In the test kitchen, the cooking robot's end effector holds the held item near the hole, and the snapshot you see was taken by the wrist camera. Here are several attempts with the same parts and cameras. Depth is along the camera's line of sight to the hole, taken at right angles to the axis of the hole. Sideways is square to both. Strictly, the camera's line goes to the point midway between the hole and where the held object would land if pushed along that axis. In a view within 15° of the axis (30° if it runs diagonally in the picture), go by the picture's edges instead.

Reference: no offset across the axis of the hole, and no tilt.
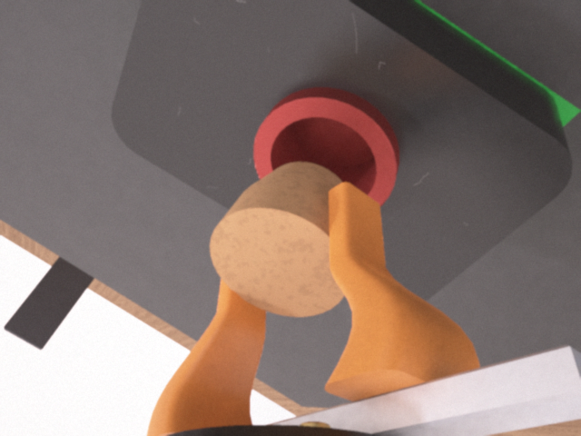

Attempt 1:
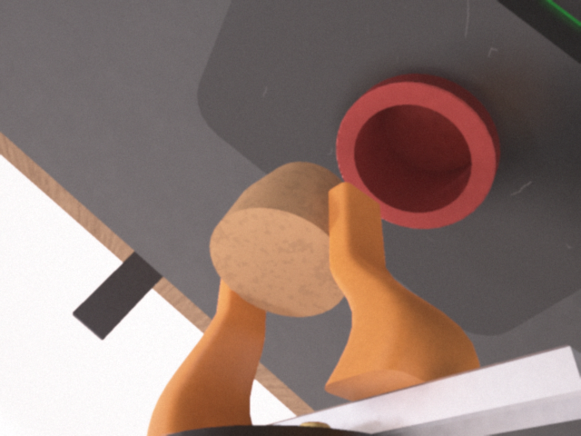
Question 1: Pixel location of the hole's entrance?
[409, 161]

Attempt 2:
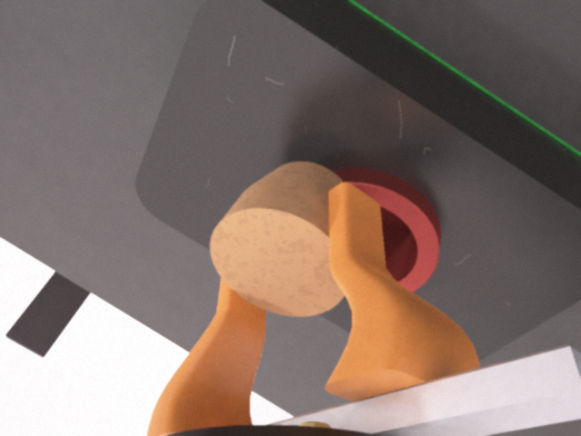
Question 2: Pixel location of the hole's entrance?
[359, 247]
